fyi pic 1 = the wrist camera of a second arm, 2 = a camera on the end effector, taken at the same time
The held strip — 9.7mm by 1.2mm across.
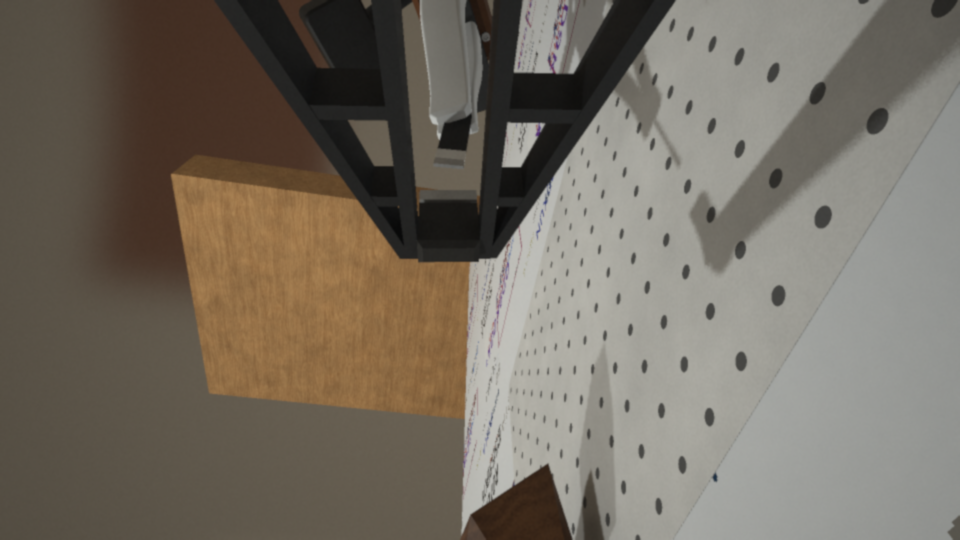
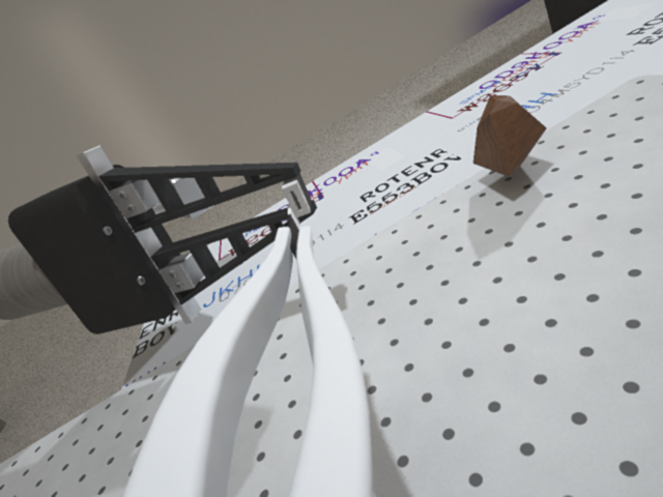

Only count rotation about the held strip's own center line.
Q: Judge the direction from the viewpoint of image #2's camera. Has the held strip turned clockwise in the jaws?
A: no
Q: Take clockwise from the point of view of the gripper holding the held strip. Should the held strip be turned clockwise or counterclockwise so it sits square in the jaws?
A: clockwise
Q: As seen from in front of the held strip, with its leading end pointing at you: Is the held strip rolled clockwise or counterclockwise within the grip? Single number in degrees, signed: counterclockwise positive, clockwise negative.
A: -21.0
